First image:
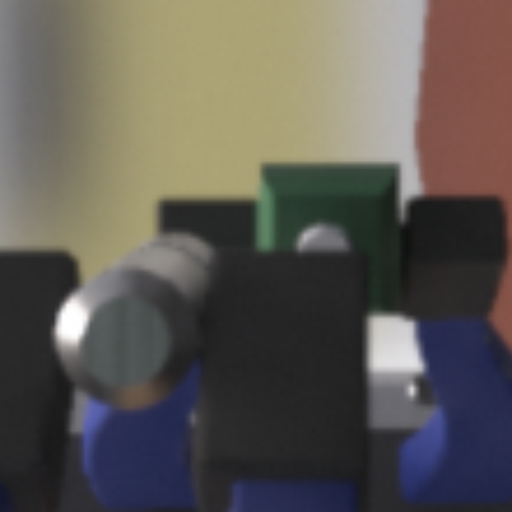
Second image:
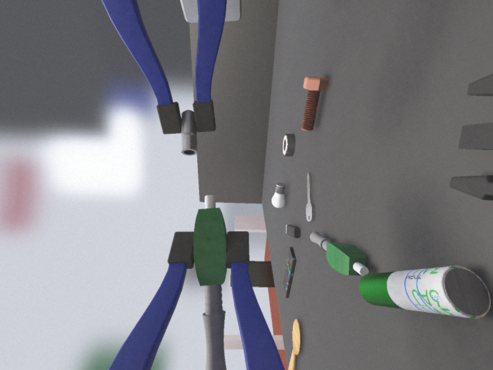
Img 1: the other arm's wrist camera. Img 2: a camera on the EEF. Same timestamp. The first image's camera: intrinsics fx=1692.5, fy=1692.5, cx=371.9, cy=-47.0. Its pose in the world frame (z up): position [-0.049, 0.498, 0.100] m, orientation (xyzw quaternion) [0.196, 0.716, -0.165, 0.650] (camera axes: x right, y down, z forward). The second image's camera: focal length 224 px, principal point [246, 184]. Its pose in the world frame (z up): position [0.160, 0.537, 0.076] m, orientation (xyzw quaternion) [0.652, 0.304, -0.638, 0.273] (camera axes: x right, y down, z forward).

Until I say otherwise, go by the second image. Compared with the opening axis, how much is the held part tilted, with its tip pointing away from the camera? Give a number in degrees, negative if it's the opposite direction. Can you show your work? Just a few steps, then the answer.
Tip at [210, 196]
50 mm back along its center line: [213, 309]
If it were straight, that would be at [213, 309]
The difference has a component of 0.0 px away from the camera
At about 0.54 px/mm, that's 0.0 / 0.54 = 0.0 mm
Its rear end leans asin(0.0 / 50) = 0° that way
=> 0

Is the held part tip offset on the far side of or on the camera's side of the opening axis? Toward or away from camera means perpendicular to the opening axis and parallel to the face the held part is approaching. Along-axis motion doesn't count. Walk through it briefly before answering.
Tip at [210, 196], opening at [189, 152]
Gap along the axis ≈ 24.5 mm
Pushed straight in, it lands at [208, 150]
Its miss has a component of 1.7 px towards the camera
Scale that way ≈ 0.83 px/mm
Offset = 1.7 / 0.83 = 2.0 mm
=> camera's side
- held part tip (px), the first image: [324, 261]
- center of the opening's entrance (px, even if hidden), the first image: [173, 291]
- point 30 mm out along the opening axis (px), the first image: [212, 250]
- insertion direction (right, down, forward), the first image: [0.00, -0.08, -1.00]
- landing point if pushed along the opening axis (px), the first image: [314, 296]
